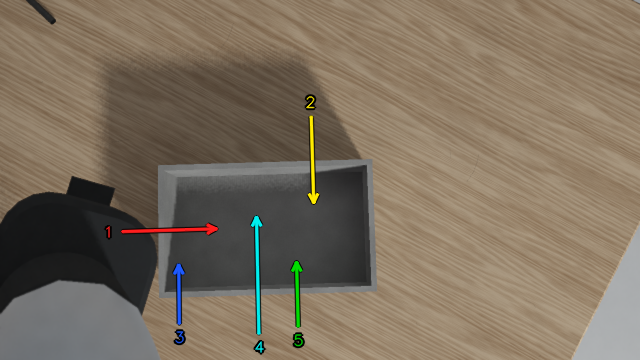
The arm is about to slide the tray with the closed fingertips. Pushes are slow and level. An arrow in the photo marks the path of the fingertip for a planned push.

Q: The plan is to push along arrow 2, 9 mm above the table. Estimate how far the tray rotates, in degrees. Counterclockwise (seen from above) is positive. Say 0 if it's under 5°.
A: -28
